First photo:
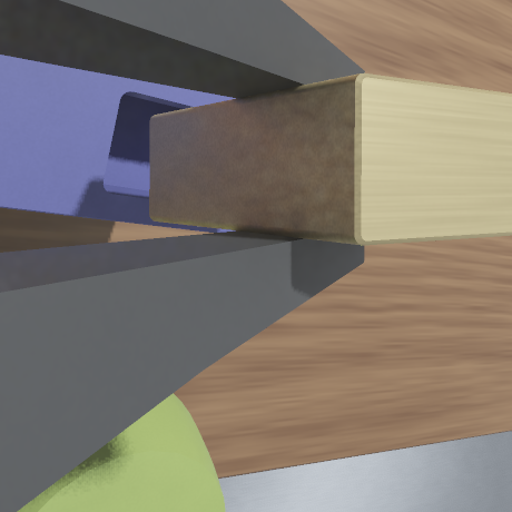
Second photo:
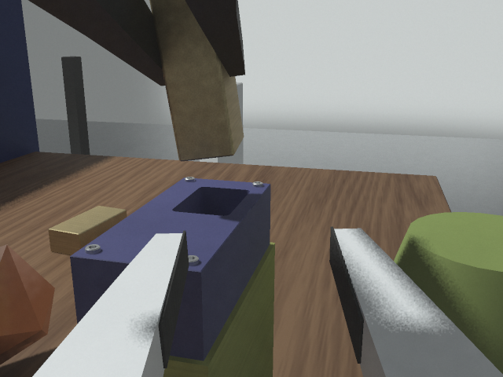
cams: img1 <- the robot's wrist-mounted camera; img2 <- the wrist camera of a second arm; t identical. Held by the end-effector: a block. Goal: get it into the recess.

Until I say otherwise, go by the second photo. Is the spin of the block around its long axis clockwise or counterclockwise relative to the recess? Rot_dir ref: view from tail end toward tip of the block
Counterclockwise

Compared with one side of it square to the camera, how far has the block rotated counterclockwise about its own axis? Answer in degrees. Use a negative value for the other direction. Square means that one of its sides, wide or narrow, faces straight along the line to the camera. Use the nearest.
-12

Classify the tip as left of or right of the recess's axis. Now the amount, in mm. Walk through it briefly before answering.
Tip at (213, 149), recess at (213, 200)
Gap along the axis ≈ 24.1 mm
Pushed straight in, it lands at (214, 200)
Its miss has a component of 1.5 px right
Scale that way ≈ 2.2 px/mm
Offset = 1.5 / 2.2 = 0.7 mm
Answer: Right, 0.7 mm

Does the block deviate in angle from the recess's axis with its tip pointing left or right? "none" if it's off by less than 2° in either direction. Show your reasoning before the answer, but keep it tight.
Tip at (213, 149)
50 mm back along its center line: (194, 31)
If it were straight, that would be at (211, 30)
The difference has a component of 16.9 px left
At about 2.43 px/mm, that's 16.9 / 2.43 = 7.0 mm
Its tail end leans asin(7.0 / 50) = 8° that way, so its tip points right
Answer: Right

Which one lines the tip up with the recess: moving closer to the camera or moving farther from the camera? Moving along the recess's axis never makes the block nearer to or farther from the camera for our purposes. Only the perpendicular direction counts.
Farther

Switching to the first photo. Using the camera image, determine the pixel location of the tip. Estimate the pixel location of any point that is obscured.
(223, 169)

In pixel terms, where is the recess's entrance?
(183, 154)

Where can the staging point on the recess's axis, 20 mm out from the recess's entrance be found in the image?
(219, 163)

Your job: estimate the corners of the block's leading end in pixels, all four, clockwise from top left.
(151, 117), (286, 126), (285, 214), (151, 218)

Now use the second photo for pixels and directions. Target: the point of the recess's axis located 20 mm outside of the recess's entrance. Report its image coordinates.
(212, 157)

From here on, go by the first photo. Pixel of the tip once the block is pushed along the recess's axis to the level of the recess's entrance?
(179, 158)
